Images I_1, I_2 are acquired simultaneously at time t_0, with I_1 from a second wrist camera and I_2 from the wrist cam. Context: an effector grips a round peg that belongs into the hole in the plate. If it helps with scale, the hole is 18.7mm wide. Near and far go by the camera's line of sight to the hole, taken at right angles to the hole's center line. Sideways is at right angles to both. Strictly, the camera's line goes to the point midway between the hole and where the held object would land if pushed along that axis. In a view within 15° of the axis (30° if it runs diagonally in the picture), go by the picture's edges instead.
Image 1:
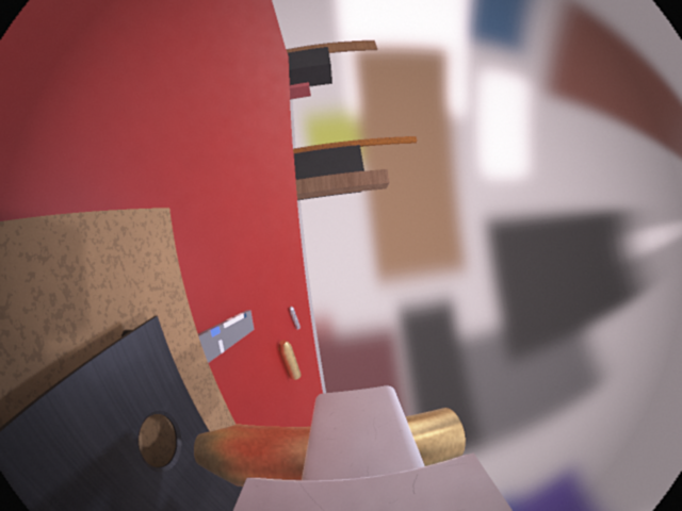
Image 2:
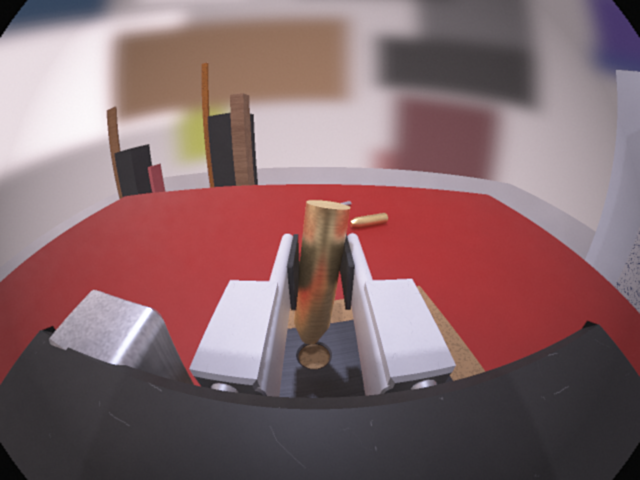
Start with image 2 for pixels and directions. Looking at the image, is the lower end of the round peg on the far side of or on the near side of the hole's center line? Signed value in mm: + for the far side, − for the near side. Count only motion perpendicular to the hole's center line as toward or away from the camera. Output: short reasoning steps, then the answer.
Image 2: tip at (309, 338), hole at (314, 354)
Image 1: tip at (200, 449), hole at (161, 441)
Let g be the gap along the axis, d the offset away from image 2's camera, and s the offset to the right in image 2
s ≈ -2.1 mm
In image 2 it looks 9.1 mm out along the axis: 0.57 g + 0.82 d + 0.01 s = 9.1
In image 1 it looks -0.8 mm across the axis (down is positive): -0.77 d + 0.64 s = -0.8
Solving: g = 17.0 mm, d = -0.7 mm
Answer: -0.7

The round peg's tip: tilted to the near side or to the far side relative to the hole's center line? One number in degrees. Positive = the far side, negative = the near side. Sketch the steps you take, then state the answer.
If it were straight, the round peg would be seen about 39° from end-on
It's seen about 48° from end-on
Its back end leans 48 - 39 = 9° to the far side, so its tip points to the near side
Answer: -9

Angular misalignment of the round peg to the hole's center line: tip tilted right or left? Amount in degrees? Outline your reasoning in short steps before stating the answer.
Tip at (309, 338)
50 mm back along its center line: (321, 252)
If it were straight, that would be at (306, 259)
The difference has a component of 16.5 px right
At about 2.37 px/mm, that's 16.5 / 2.37 = 7.0 mm
Its back end leans asin(7.0 / 50) = 8° that way, so its tip points left
Answer: Left, 8°

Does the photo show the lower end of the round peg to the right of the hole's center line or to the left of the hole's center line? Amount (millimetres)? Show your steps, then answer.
Tip at (309, 338), hole at (314, 354)
Gap along the axis ≈ 17.1 mm
Pushed straight in, it lands at (310, 356)
Its miss has a component of 3.6 px left
Scale that way ≈ 1.71 px/mm
Offset = 3.6 / 1.71 = 2.1 mm
Answer: Left, 2.1 mm
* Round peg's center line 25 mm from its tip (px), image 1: (289, 458)
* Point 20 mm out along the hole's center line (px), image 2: (313, 333)
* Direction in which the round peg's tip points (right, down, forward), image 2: [-0.13, 0.94, 0.30]
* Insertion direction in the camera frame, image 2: [0.00, 0.89, 0.46]
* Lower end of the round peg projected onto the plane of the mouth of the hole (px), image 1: (157, 438)

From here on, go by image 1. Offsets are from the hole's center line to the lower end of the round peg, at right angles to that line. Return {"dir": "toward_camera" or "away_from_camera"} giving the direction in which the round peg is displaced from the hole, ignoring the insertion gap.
{"dir": "toward_camera"}

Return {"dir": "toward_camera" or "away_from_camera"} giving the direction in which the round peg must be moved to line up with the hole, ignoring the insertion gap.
{"dir": "away_from_camera"}
